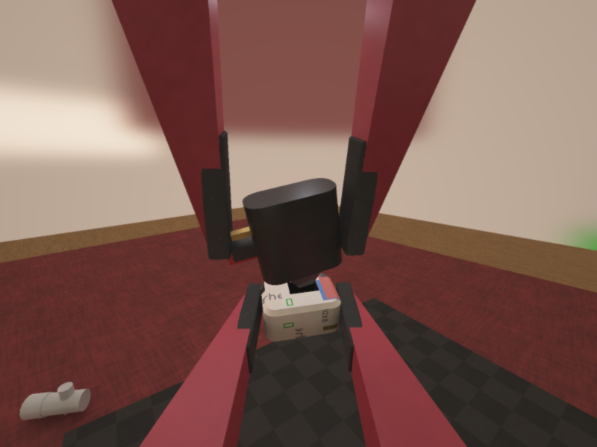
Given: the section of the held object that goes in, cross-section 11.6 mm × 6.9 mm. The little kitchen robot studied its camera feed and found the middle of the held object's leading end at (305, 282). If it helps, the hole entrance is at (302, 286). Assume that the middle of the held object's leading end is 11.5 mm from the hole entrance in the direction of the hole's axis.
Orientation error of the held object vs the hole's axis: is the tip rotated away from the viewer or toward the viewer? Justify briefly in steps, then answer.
If it were straight, the held object would be seen about 52° from end-on
It's seen about 50° from end-on
Its tail end leans 52 - 50 = 2° toward the viewer, so its tip points away from the viewer
So: Away
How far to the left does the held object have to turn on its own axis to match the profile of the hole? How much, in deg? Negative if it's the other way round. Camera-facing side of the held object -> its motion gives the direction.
6
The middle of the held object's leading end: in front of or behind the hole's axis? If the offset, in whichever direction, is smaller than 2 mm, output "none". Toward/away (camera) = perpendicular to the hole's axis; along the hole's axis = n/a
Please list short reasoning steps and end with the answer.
Tip at (305, 282), hole at (302, 286)
Gap along the axis ≈ 11.5 mm
Pushed straight in, it lands at (304, 305)
Its miss has a component of 18.8 px toward the viewer
Scale that way ≈ 1.55 px/mm
Offset = 18.8 / 1.55 = 12.1 mm
So: In front
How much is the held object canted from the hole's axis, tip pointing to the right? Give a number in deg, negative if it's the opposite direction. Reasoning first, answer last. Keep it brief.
Tip at (305, 282)
30 mm back along its center line: (293, 215)
If it were straight, that would be at (305, 213)
The difference has a component of 12.1 px to the left
At about 2.9 px/mm, that's 12.1 / 2.9 = 4.2 mm
Its tail end leans asin(4.2 / 30) = 8° that way, so its tip points to the right
So: 8
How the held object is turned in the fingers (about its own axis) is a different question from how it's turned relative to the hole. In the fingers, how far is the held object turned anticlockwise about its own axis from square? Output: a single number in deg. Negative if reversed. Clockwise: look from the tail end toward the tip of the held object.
9
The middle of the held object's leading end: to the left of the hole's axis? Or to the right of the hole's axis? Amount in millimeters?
0.9 mm right
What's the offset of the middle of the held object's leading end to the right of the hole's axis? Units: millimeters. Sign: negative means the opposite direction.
0.9
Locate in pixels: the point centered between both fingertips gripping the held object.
(287, 248)
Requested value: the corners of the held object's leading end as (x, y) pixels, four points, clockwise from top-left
(296, 282), (310, 278), (313, 283), (299, 288)
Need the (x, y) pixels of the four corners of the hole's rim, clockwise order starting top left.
(287, 282), (314, 278), (319, 290), (290, 294)
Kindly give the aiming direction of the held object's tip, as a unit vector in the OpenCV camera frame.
[0.14, 0.87, 0.46]
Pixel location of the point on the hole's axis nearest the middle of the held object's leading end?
(302, 265)
